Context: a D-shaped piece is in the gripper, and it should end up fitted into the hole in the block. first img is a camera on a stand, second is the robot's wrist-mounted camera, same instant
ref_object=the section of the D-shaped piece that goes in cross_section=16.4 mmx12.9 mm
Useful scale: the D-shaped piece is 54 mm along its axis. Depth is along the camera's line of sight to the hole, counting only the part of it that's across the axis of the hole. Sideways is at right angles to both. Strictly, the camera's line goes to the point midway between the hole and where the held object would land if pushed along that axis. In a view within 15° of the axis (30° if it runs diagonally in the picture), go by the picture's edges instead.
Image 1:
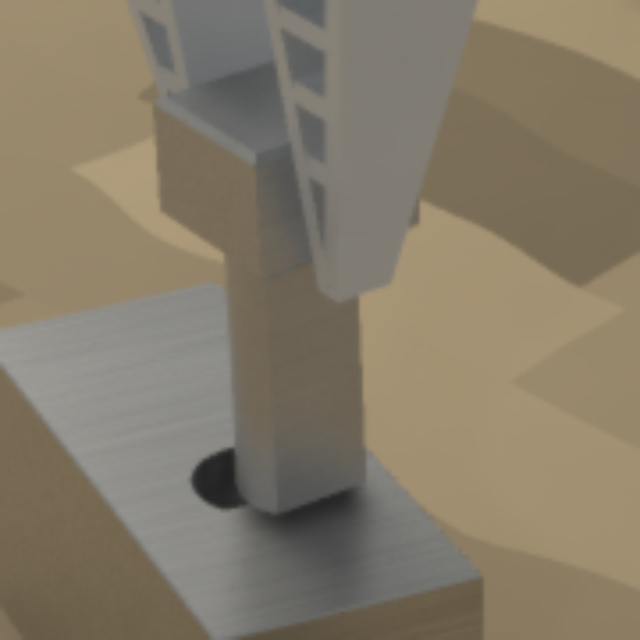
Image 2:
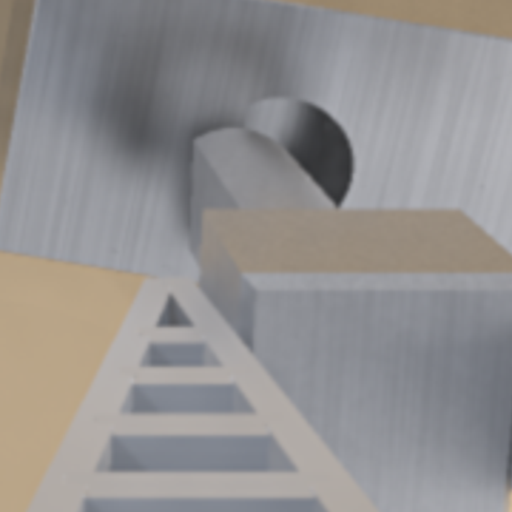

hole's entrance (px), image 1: (258, 479)
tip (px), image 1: (302, 483)
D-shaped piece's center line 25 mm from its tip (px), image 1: (293, 309)
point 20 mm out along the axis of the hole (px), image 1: (256, 344)
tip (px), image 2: (231, 195)
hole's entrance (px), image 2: (279, 168)
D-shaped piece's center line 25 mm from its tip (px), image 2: (286, 276)
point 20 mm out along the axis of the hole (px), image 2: (320, 230)
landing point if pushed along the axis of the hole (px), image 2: (228, 191)
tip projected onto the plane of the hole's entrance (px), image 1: (302, 492)
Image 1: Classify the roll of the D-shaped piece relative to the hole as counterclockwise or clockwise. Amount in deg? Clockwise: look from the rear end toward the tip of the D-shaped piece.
9° counterclockwise
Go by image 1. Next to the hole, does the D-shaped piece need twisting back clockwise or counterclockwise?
clockwise
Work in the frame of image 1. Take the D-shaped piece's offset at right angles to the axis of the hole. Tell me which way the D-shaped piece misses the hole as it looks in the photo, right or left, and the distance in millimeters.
Right, 6 millimeters
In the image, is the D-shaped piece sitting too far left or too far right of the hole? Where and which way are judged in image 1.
Right
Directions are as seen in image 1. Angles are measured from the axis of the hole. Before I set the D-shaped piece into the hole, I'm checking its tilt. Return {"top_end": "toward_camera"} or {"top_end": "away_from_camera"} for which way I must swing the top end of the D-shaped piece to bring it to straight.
{"top_end": "toward_camera"}
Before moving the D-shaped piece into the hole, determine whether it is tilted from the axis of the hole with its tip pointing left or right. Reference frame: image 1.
right
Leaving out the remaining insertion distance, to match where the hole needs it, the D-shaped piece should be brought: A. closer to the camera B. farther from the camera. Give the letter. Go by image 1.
B
